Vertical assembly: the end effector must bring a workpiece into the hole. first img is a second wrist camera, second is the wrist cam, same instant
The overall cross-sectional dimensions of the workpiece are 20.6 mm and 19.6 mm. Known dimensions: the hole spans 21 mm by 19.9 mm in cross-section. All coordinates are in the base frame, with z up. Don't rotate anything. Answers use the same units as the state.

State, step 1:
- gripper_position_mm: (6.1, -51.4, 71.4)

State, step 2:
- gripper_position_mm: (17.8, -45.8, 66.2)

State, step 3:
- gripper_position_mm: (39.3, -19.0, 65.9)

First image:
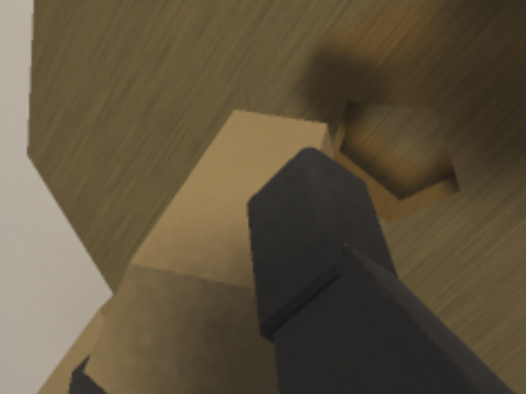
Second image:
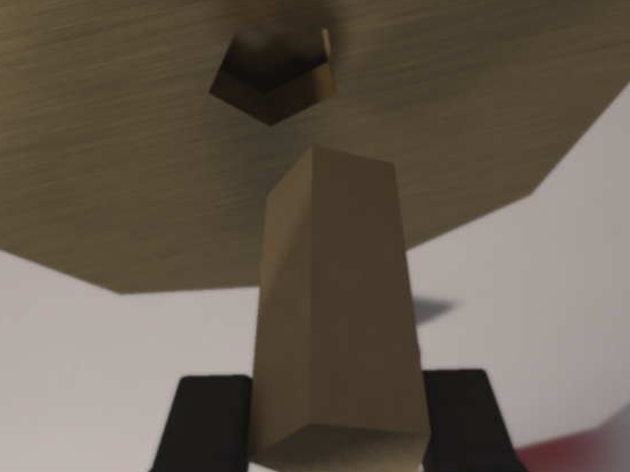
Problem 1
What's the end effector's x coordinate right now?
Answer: 39.3 mm
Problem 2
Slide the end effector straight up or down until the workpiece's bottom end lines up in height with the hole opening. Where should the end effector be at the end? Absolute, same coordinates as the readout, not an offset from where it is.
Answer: (39.3, -19.0, 49.6)
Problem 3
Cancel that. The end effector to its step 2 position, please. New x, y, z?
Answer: (17.8, -45.8, 66.2)
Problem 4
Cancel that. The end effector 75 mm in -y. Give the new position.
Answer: (39.3, -94.0, 65.9)
